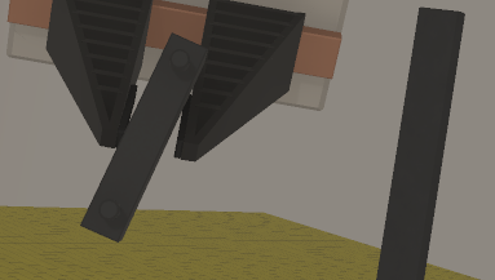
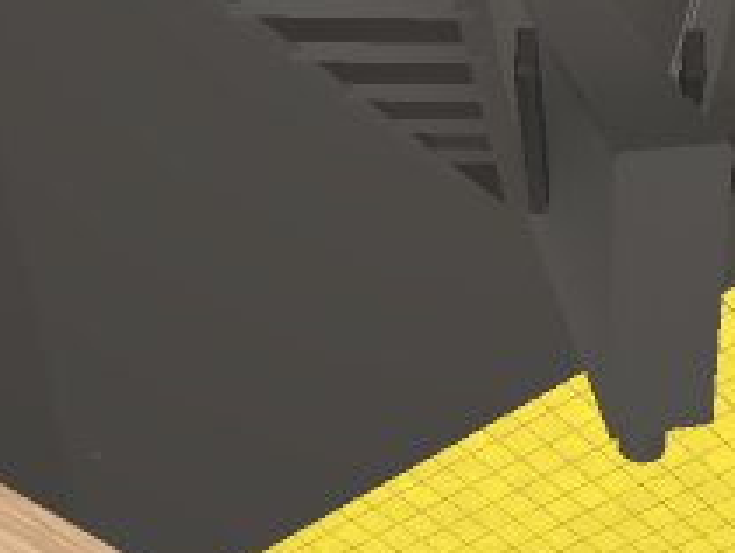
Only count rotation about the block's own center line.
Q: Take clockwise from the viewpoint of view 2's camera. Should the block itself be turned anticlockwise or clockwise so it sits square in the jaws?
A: Clockwise

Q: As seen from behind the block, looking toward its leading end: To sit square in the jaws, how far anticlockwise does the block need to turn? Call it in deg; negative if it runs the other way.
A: -14

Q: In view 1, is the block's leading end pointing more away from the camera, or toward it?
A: Toward
